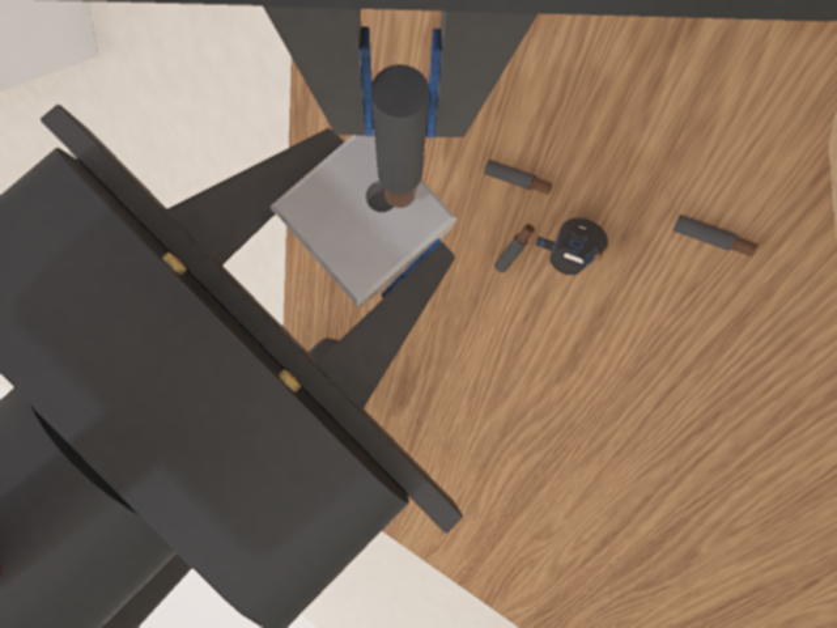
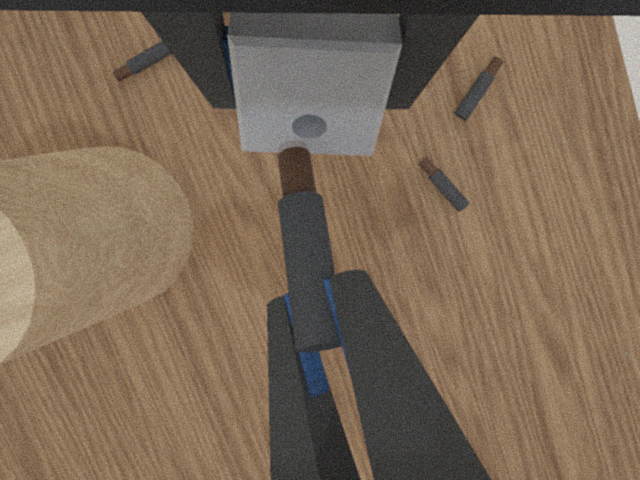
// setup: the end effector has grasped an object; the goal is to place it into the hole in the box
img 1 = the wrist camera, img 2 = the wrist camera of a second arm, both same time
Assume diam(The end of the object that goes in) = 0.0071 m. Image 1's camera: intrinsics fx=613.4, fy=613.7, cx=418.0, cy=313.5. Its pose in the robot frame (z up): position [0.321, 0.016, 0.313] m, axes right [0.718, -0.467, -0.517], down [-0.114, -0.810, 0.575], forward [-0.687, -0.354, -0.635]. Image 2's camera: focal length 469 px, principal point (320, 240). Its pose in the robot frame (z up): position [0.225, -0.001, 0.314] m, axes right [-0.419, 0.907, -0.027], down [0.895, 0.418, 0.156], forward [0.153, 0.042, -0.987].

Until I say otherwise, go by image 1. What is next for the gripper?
Swing the object's rear end 10 deg toward the bottom of the picture, pivoting on its tip. Shift the object 4.3 mm to the left and 0.5 mm toward the top of the picture. Then push it straight in.
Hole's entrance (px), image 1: (381, 196)
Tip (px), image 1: (400, 193)
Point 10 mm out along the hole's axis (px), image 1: (380, 186)
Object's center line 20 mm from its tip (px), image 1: (400, 152)
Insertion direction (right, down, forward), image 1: [-0.03, 0.03, 1.00]
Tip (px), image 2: (293, 155)
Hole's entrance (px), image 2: (309, 127)
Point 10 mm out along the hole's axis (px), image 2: (309, 164)
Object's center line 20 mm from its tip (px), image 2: (306, 242)
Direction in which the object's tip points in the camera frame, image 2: [-0.14, -0.93, 0.35]
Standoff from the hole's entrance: 5.5 mm
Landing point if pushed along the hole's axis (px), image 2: (294, 135)
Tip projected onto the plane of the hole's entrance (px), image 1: (400, 199)
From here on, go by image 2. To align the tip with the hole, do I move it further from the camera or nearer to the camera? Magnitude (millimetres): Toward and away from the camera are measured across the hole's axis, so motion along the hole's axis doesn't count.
Nearer, 2.7 mm
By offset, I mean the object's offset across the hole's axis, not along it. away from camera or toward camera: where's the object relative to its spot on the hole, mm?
away from camera, 2.7 mm
